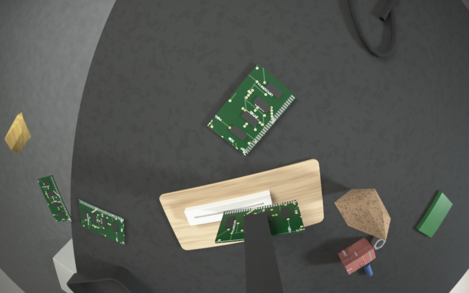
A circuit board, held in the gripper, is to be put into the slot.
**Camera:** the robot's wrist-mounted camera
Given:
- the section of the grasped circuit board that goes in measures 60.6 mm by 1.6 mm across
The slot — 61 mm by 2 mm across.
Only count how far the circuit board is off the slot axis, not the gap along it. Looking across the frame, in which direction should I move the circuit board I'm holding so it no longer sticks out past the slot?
To the left.
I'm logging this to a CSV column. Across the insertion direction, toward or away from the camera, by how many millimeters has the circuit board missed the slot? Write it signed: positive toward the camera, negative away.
4.9
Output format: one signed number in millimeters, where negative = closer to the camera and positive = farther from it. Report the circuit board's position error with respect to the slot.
-4.9
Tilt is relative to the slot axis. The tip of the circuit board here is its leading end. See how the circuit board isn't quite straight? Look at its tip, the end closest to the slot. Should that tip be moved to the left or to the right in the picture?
Left
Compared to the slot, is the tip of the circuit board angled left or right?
Right.
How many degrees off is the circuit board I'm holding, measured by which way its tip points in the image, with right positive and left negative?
6°
